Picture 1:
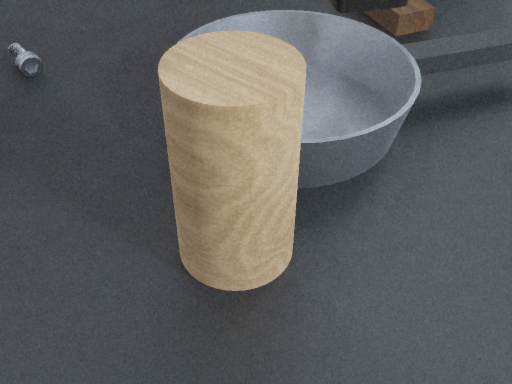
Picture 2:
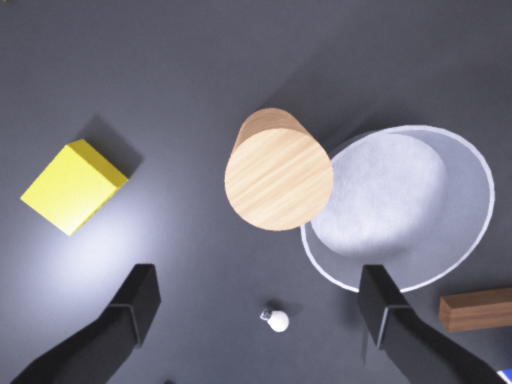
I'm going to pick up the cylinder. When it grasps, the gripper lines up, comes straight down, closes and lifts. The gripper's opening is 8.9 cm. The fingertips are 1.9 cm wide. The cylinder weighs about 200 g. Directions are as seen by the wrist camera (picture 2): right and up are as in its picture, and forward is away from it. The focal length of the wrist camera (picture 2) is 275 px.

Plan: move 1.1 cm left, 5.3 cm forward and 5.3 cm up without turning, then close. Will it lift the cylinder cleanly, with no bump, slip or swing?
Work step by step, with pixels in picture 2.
Open fingertips: [170, 172] and [309, 172]
Their height above the table: 9.3 cm
Way in: a finger hits the cylinder at [315, 199].
Answer: No

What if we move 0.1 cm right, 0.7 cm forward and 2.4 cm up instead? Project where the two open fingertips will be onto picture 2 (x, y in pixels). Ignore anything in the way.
[166, 226] and [355, 227]

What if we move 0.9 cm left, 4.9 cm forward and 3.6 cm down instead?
[172, 314] and [315, 314]

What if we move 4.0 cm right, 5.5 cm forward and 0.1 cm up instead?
[250, 253] and [389, 253]

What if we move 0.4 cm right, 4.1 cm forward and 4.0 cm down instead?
[190, 328] and [340, 329]

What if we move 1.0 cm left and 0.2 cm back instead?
[134, 285] and [338, 285]

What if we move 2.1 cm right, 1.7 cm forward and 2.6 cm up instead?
[211, 221] and [387, 222]

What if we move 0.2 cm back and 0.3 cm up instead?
[157, 278] and [360, 279]

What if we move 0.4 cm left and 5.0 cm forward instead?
[181, 256] and [323, 257]
